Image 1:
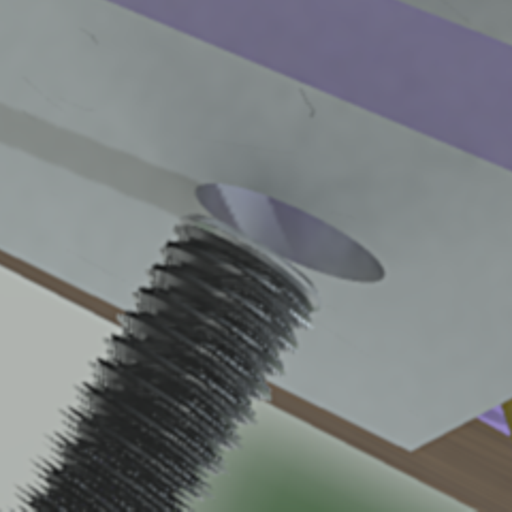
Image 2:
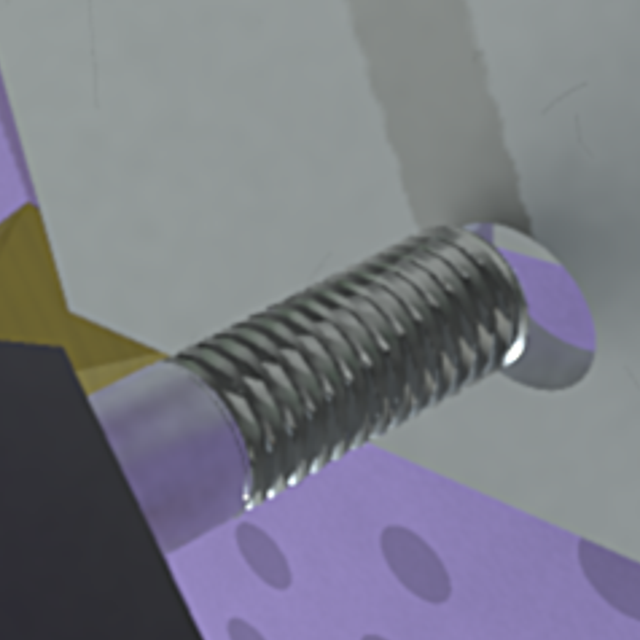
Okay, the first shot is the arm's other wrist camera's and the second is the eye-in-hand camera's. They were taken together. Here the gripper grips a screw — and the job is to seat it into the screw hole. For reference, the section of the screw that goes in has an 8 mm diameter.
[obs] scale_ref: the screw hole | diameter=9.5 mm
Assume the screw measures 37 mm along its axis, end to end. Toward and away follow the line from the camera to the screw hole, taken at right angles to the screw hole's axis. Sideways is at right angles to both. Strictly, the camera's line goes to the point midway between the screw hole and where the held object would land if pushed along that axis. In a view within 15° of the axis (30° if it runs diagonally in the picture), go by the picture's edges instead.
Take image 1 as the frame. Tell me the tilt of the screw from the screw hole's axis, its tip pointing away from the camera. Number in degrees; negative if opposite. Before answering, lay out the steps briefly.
If it were straight, the screw would be seen about 77° from end-on
It's seen about 77° from end-on
Its tail end leans 77 - 77 = 0°
Answer: 0
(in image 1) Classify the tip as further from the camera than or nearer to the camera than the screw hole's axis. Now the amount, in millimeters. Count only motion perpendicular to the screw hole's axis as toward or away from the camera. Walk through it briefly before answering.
Image 1: tip at (251, 258), screw hole at (287, 233)
Image 2: tip at (468, 295), screw hole at (513, 307)
Let g be the gap along the axis, d the offset away from image 1's camera, and s the offset to the right in image 1
s ≈ -1.0 mm
In image 1 it looks 1.8 mm out along the axis: 0.97 g + 0.25 d = 1.8
In image 2 it looks -1.7 mm across the axis (down is positive): -0.69 d + 0.73 s = -1.7
Solving: g = 1.5 mm, d = 1.4 mm
Answer: Further, 1.4 mm
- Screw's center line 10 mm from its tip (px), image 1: (141, 443)
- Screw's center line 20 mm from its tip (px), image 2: (160, 457)
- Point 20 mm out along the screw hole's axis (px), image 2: (217, 512)
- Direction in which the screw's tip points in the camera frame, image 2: [0.84, -0.36, 0.42]
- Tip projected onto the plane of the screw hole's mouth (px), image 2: (488, 282)
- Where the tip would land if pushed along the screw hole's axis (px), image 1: (263, 231)
